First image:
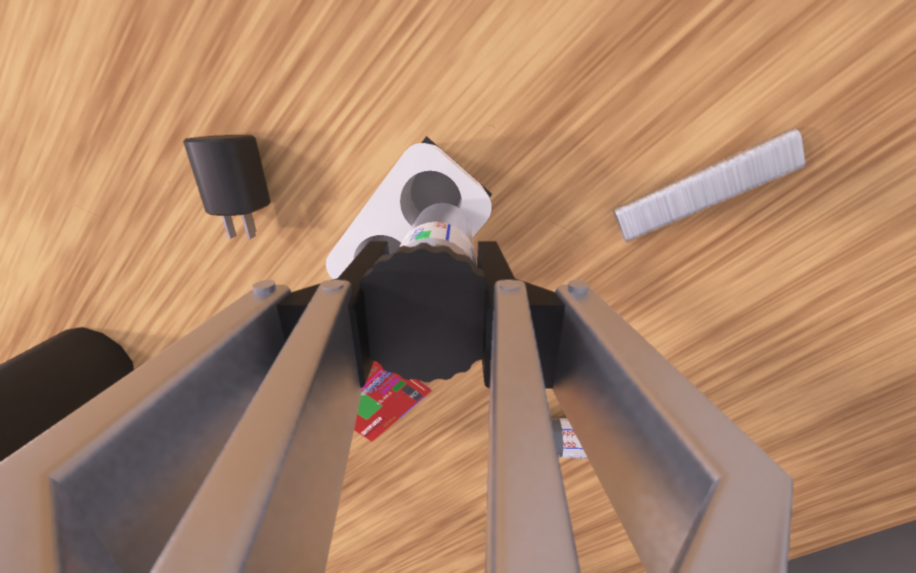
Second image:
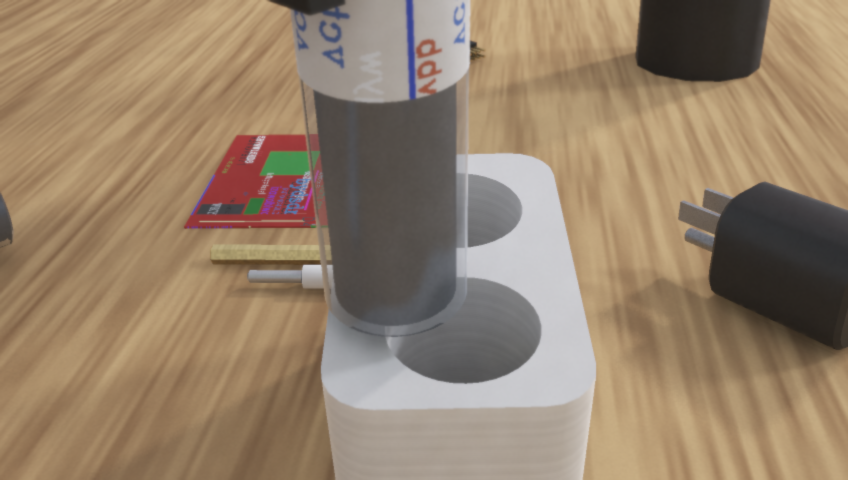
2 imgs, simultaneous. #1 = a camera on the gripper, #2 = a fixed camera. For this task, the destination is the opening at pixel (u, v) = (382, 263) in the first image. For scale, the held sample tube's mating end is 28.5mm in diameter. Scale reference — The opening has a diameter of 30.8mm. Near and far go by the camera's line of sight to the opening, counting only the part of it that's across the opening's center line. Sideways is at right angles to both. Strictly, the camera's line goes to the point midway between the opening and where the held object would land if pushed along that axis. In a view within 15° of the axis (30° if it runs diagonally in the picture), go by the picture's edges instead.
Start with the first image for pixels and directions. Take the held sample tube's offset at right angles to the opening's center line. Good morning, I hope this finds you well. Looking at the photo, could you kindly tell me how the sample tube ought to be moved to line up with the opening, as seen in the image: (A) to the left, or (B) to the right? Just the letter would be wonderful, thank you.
A

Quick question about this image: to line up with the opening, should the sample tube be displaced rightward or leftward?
It should be displaced leftward.

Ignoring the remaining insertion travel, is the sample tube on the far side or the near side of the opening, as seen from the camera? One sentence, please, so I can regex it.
It is on the near side.
